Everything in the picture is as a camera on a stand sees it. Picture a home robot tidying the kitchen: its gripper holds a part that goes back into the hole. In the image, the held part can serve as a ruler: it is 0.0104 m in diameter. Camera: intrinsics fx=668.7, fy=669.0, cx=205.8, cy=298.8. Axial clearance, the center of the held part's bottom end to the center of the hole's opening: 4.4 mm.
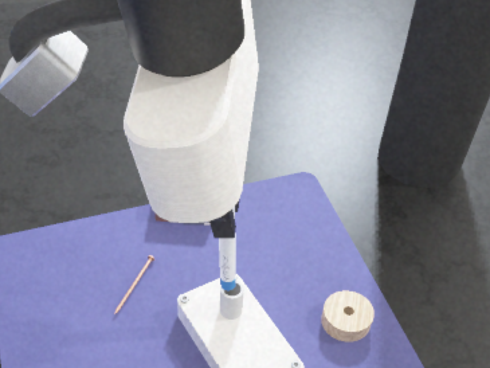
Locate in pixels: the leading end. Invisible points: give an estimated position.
(228, 285)

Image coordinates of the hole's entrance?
(232, 288)

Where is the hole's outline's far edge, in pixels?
(232, 281)

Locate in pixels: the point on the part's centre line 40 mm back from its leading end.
(227, 246)

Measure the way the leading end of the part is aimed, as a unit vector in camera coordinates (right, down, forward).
[0.04, 0.60, 0.80]

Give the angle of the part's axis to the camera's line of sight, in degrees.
38.4 degrees

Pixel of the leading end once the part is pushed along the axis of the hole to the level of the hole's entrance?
(227, 289)

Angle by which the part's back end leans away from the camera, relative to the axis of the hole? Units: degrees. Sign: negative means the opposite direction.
0.9

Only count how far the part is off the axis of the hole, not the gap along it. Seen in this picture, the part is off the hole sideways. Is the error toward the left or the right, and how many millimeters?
Toward the left, 2.8 mm

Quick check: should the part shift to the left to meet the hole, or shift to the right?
It should shift to the right.

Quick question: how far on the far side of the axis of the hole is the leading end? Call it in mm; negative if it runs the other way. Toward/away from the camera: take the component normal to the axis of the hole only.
-0.5

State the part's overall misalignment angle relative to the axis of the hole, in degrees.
2.7 degrees
